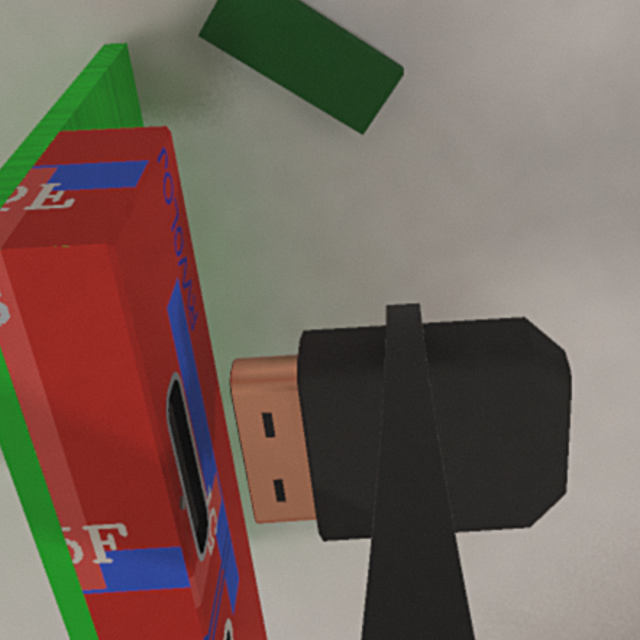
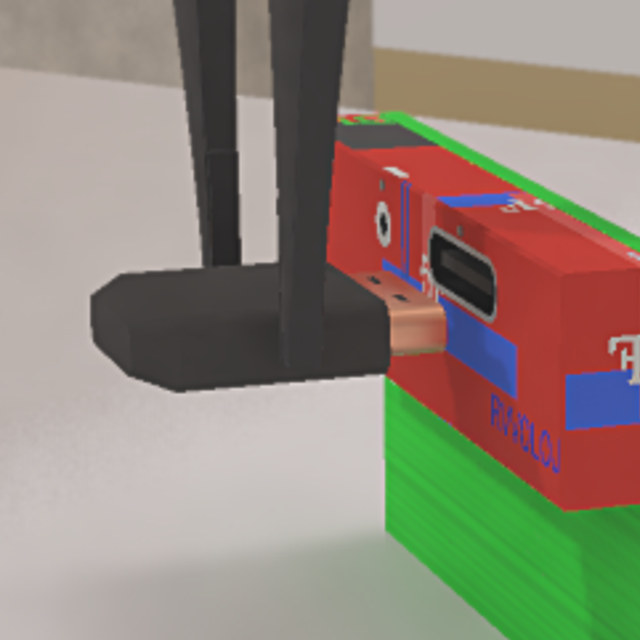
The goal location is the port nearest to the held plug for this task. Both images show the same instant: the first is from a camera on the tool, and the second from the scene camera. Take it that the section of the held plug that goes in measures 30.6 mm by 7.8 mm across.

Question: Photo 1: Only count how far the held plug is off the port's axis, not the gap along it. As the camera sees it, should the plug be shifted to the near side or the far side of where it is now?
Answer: the near side
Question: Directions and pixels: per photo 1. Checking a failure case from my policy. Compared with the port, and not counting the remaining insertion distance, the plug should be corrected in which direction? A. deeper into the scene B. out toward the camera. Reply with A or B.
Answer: B
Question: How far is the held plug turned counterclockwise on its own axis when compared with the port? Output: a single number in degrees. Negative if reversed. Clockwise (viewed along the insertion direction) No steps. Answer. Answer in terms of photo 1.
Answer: 0.0
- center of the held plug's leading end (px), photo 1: (245, 444)
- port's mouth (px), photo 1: (189, 469)
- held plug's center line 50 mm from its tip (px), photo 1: (560, 423)
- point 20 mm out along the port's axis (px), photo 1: (320, 462)
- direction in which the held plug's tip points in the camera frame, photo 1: [-1.00, 0.06, -0.02]
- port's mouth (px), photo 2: (461, 273)
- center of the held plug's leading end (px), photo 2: (415, 310)
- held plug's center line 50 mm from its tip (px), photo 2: (114, 334)
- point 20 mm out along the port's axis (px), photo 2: (344, 282)
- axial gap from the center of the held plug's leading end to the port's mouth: 7.9 mm
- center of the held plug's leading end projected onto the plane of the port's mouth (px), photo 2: (461, 306)
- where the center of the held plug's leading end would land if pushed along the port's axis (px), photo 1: (195, 446)
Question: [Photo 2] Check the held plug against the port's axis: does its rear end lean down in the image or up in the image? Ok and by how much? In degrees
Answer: down, 0.1 degrees
